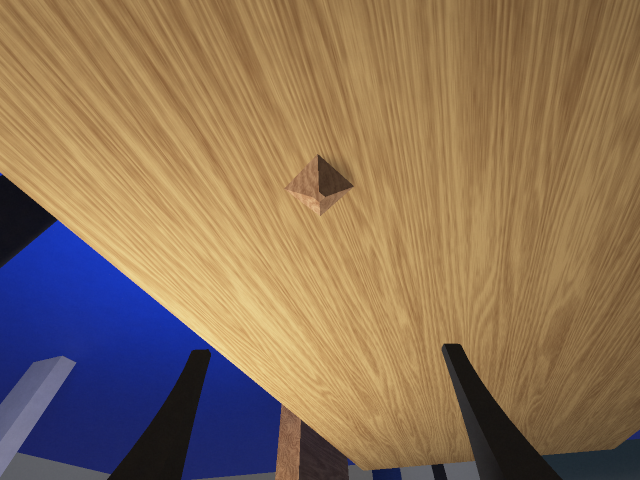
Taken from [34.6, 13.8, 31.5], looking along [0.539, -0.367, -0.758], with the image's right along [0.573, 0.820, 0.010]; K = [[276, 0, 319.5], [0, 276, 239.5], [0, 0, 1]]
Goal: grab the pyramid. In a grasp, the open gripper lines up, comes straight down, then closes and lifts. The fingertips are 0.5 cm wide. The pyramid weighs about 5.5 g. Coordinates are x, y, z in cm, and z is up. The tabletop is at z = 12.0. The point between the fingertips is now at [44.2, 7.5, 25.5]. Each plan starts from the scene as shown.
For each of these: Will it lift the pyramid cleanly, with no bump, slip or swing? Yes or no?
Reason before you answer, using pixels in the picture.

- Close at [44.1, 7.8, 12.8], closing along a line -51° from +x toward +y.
Open fingertips: [307, 240] and [345, 127]
Their height above the table: 0.8 cm
Way in: clear.
The fingers overlap it by 0.7 cm from their tips.
They meet a corner or a slope.
That's too steep for friction to hold.
Answer: No

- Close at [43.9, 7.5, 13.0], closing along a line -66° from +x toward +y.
Open fingertips: [289, 236] and [357, 136]
Their height above the table: 1.0 cm
Way in: clear.
The fingers overlap it by 0.5 cm from their tips.
They meet a corner or a slope.
That's too steep for friction to hold.
Answer: No
